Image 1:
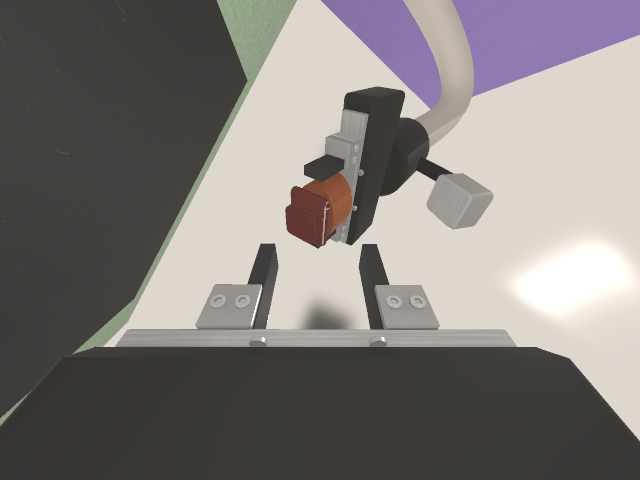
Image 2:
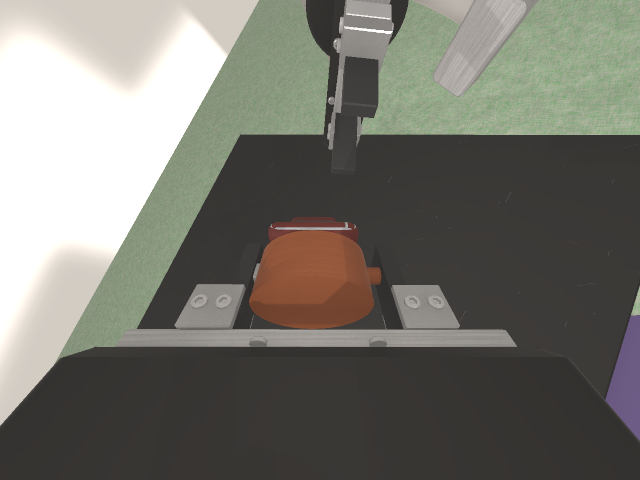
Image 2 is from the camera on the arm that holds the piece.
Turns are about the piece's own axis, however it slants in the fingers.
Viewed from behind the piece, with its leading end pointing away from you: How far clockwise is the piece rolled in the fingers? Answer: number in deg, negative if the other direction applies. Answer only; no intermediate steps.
0
